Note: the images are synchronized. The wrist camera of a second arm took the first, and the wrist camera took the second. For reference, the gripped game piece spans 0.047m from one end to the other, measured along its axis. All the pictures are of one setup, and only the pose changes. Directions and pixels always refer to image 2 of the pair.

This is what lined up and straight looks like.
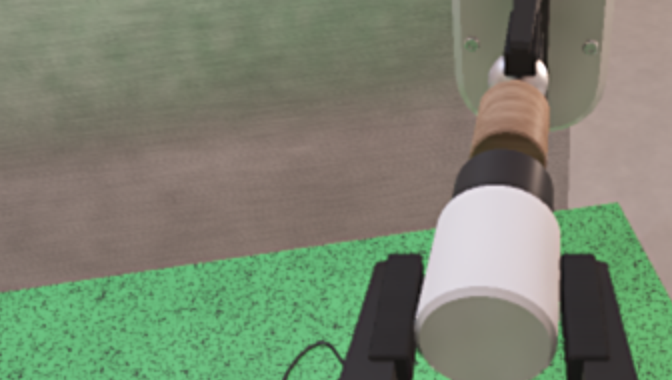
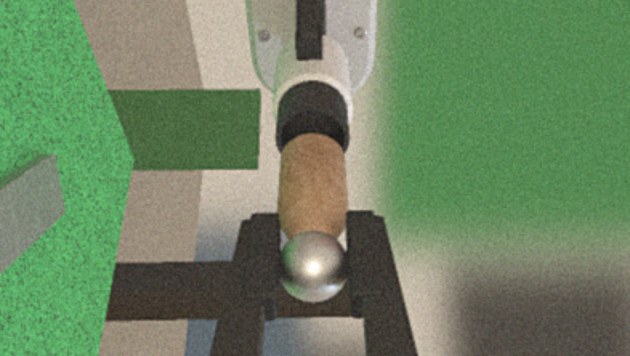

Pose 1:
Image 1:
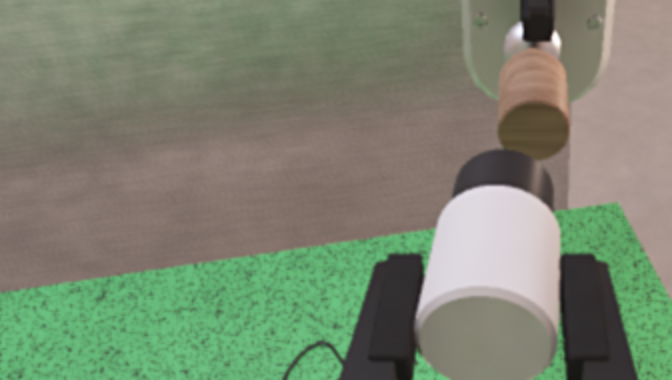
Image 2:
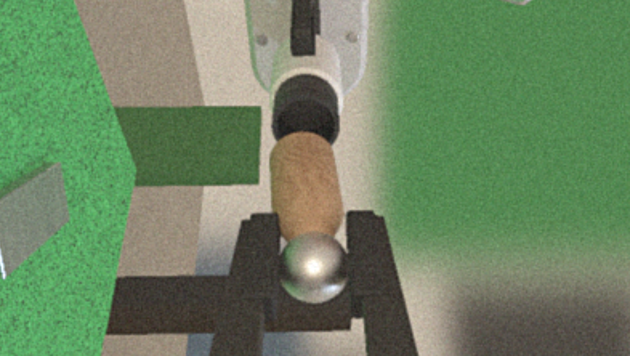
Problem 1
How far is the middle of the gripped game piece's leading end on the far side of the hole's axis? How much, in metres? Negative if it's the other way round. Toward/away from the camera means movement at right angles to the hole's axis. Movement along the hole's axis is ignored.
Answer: -0.0050
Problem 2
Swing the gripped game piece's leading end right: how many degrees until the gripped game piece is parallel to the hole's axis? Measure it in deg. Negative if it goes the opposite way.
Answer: +4
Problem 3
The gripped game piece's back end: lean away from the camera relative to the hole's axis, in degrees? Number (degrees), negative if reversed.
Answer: +3
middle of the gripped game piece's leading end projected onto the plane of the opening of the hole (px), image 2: (302, 111)

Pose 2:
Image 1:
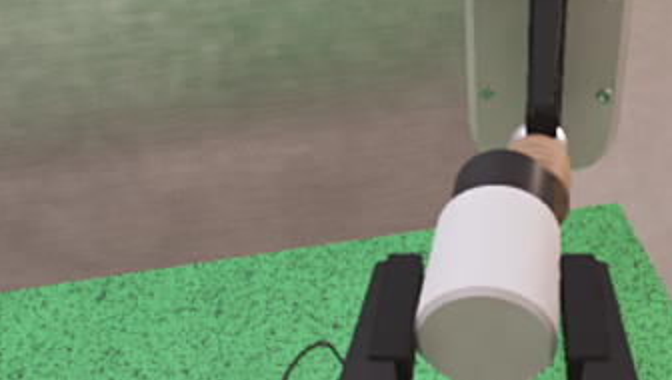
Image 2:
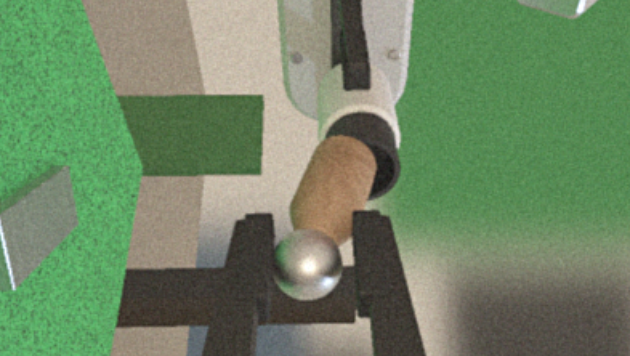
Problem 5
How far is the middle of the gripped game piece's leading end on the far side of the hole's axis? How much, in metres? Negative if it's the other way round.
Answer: -0.0058
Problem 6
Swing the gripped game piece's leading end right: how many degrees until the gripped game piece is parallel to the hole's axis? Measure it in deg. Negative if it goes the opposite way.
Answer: -14
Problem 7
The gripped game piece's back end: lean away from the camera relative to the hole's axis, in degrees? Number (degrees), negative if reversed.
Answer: -2
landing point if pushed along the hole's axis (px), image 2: (343, 155)

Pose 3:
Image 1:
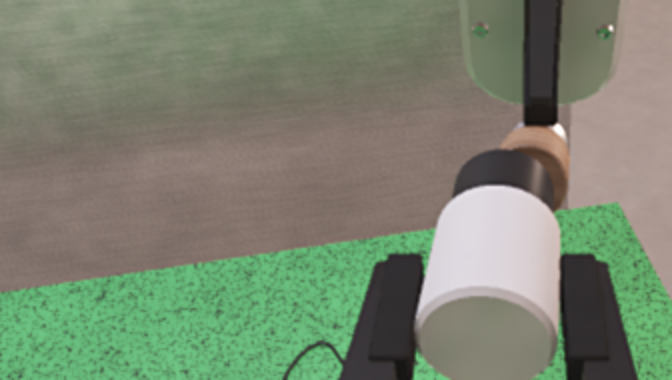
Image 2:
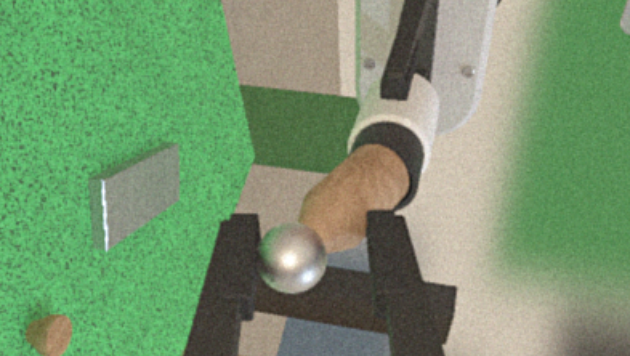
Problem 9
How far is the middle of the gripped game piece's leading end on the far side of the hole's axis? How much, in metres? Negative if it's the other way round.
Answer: -0.0045
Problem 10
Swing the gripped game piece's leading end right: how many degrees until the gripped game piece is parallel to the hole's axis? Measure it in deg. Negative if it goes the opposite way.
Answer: -19
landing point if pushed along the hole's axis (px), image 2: (381, 167)

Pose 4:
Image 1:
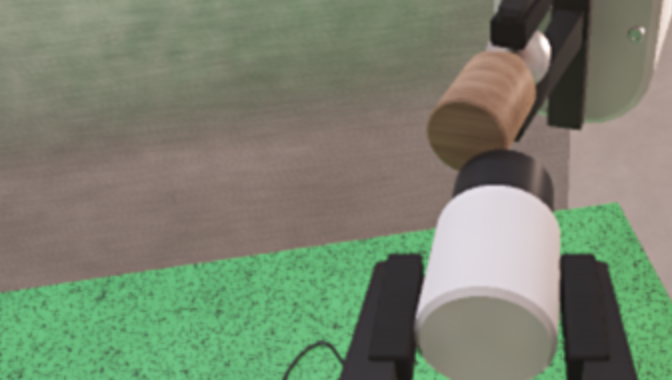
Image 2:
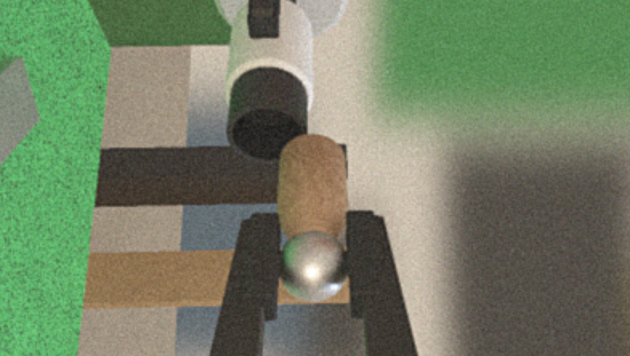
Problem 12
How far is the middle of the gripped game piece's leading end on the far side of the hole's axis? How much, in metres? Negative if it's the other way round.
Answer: +0.0068
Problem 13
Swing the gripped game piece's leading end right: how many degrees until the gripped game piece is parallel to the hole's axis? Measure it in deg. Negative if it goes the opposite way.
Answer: -1
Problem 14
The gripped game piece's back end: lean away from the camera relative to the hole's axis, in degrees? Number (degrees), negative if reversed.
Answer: -12
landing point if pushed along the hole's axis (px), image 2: (312, 156)
